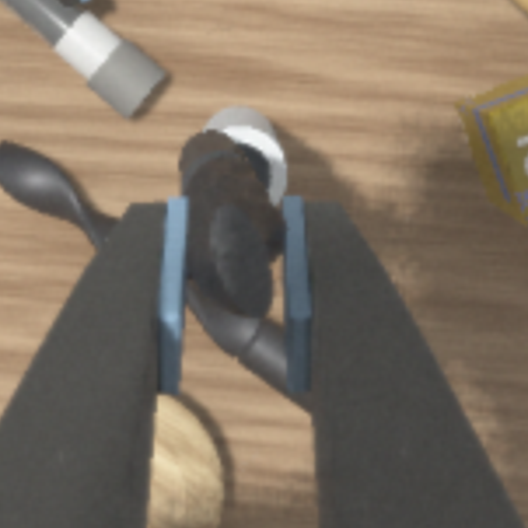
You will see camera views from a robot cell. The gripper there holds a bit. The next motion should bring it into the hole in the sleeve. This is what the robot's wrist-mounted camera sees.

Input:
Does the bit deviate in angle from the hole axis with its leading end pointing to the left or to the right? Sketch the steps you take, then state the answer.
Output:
Leading end at (210, 162)
50 mm back along its center line: (220, 192)
If it were straight, that would be at (204, 196)
The difference has a component of 15.7 px to the right
At about 7.85 px/mm, that's 15.7 / 7.85 = 2.0 mm
Its tail end leans asin(2.0 / 50) = 2° that way, so its leading end points to the left
Answer: left

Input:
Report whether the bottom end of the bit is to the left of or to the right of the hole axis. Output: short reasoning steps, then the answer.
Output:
Leading end at (210, 162), hole at (239, 175)
Gap along the axis ≈ 0.3 mm
Pushed straight in, it lands at (210, 161)
Its miss has a component of 28.6 px to the left
Scale that way ≈ 6.24 px/mm
Offset = 28.6 / 6.24 = 4.6 mm
Answer: left

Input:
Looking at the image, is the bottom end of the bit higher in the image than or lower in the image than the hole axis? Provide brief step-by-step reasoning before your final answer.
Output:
Leading end at (210, 162), hole at (239, 175)
Gap along the axis ≈ 0.3 mm
Pushed straight in, it lands at (210, 161)
Its miss has a component of 14.0 px toward the top of the picture
Scale that way ≈ 6.42 px/mm
Offset = 14.0 / 6.42 = 2.2 mm
Answer: higher

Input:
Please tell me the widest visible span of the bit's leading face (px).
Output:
53

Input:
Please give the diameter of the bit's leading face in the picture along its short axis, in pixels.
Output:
50

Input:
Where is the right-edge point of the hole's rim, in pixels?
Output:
(271, 175)

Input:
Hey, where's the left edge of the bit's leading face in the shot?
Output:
(185, 162)

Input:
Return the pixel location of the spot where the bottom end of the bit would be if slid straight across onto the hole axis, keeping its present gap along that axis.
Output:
(239, 175)

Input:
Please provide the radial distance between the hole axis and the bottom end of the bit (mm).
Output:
5.1

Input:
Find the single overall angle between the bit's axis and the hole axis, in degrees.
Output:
2
